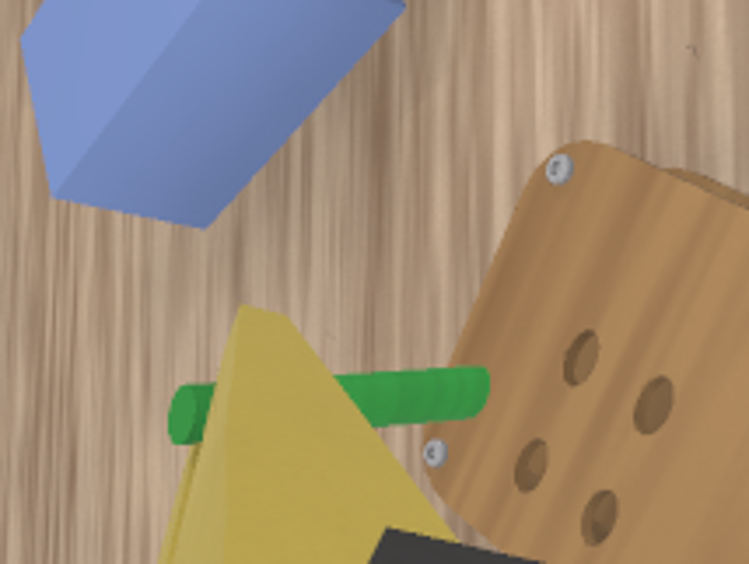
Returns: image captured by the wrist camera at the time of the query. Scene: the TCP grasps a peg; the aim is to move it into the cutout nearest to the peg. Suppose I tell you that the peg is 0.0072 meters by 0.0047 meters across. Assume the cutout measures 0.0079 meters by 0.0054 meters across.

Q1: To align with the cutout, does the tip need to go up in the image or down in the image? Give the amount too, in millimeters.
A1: Up, 1.6 mm

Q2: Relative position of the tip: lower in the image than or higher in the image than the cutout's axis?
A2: Lower

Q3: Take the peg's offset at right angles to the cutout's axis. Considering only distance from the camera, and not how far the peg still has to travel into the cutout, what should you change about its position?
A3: Move it closer to the camera

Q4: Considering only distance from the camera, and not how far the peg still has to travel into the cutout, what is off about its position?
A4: It is too far from the camera

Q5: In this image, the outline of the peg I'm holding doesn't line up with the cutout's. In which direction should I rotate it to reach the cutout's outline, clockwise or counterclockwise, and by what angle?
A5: Counterclockwise, 17°.

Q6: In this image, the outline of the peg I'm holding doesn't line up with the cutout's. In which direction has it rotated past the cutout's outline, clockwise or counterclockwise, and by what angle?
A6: Clockwise, 17°.

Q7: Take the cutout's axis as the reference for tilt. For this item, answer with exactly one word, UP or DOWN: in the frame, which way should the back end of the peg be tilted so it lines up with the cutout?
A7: UP

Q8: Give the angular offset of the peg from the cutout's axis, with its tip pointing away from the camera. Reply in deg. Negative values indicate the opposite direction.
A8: -3

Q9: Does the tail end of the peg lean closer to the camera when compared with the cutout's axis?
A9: No
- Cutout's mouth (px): x=652, y=405
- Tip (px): x=473, y=392
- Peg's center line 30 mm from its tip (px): x=250, y=409
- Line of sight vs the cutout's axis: 39°
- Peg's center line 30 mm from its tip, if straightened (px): x=263, y=361
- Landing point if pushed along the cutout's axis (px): x=643, y=417
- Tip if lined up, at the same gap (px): x=482, y=379
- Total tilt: 10°
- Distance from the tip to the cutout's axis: 2.0 mm
